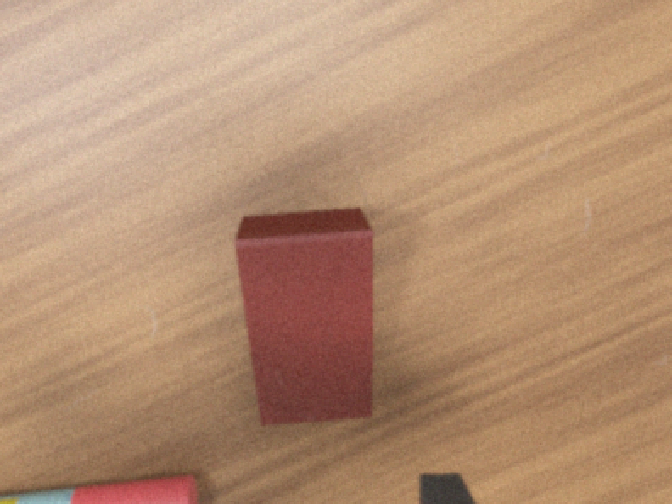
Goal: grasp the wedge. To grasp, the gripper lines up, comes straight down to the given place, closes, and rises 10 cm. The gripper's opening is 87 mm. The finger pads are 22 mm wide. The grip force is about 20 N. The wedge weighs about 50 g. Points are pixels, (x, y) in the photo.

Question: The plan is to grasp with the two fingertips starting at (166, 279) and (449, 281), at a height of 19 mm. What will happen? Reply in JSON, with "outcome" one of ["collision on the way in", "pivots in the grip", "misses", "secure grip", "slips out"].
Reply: {"outcome": "secure grip"}
